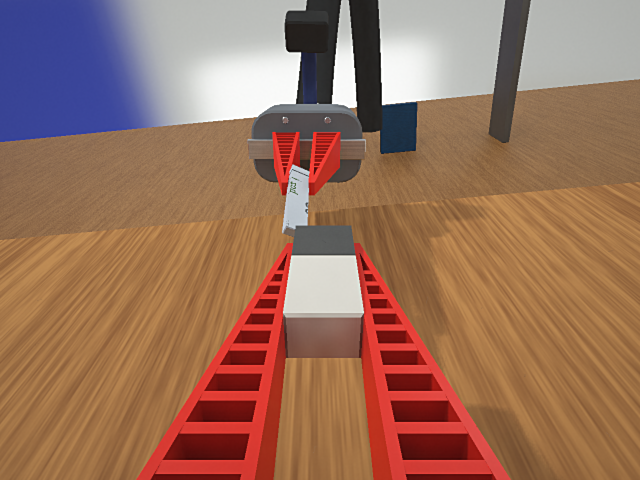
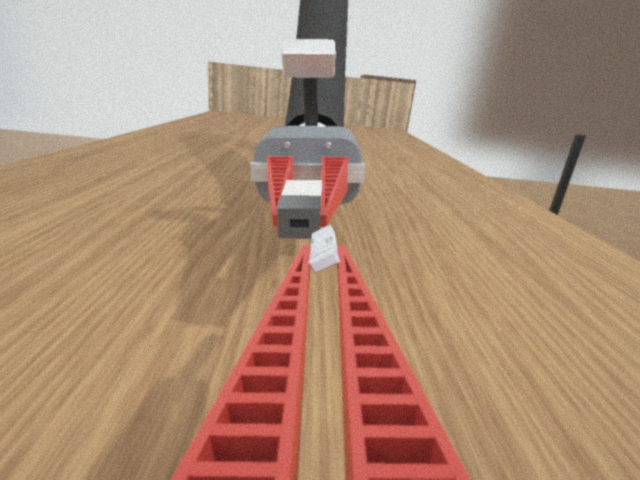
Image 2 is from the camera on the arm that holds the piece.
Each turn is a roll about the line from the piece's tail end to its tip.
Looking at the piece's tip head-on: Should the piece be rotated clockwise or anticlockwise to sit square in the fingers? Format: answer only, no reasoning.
anticlockwise
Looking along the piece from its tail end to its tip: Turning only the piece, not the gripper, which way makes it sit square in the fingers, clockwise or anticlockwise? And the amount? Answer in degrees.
26° clockwise
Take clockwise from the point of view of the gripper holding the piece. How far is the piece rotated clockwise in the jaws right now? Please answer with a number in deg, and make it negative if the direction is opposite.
-26
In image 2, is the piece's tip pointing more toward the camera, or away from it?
away
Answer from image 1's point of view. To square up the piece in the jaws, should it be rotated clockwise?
no
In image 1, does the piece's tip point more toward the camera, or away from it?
toward
